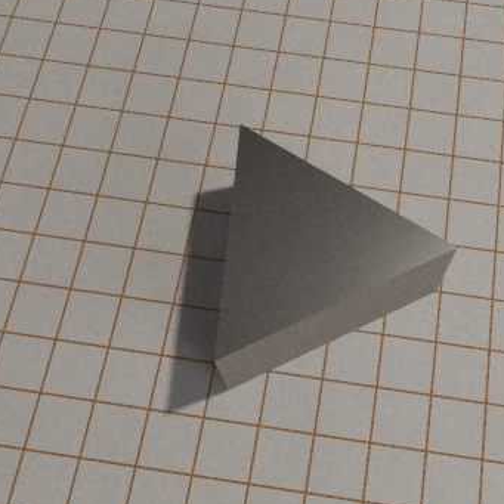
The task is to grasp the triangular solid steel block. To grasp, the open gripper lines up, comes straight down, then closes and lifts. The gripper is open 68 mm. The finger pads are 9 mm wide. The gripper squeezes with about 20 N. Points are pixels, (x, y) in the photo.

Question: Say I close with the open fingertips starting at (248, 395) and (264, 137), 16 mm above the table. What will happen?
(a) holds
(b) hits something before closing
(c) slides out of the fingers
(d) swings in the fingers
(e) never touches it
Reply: a
